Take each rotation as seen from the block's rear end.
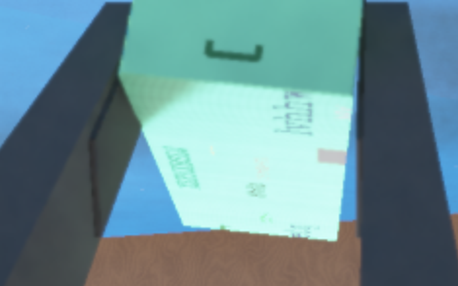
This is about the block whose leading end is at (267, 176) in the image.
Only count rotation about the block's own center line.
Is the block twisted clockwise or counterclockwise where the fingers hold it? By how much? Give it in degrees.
Clockwise, 5°

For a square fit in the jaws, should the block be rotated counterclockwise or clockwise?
Counterclockwise
